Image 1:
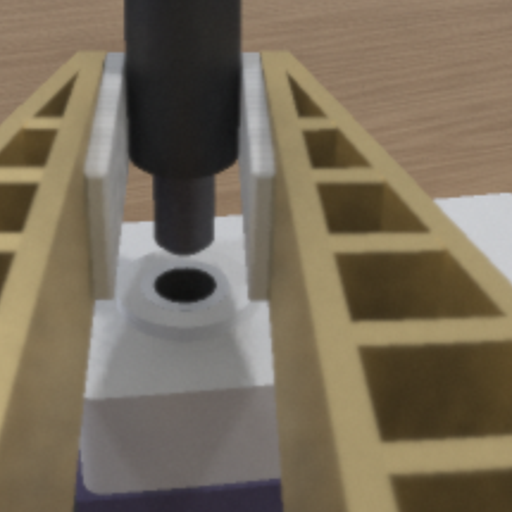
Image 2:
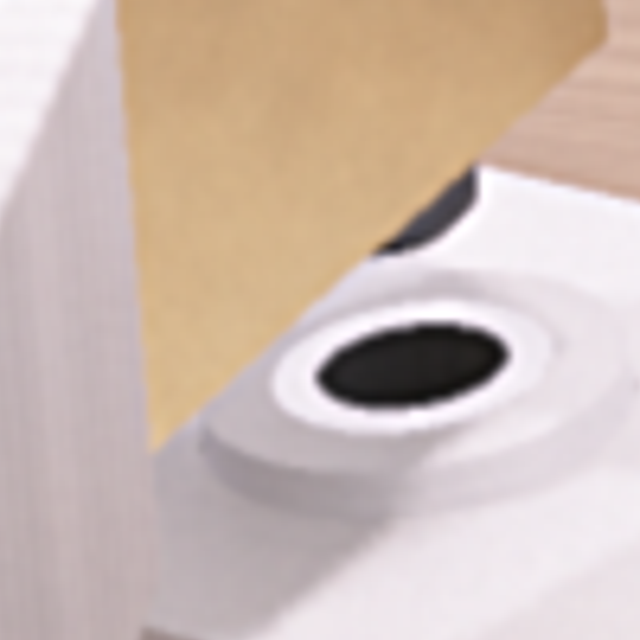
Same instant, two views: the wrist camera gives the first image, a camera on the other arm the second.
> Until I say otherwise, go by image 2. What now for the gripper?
It's lined up and straight, so push it straight in.
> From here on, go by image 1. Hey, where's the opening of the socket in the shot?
(185,285)
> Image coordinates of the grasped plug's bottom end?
(184,244)
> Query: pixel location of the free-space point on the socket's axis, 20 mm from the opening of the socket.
(184,156)
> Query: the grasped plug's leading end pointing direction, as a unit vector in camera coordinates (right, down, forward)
[0.00, 0.91, 0.40]
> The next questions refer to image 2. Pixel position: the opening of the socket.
(412,366)
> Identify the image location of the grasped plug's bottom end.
(391,228)
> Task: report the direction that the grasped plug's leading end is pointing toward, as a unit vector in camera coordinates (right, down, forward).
[0.07, 0.91, 0.42]
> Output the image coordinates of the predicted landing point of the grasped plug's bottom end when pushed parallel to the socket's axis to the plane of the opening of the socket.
(411,366)
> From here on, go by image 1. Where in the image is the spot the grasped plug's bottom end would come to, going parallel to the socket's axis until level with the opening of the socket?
(184,285)
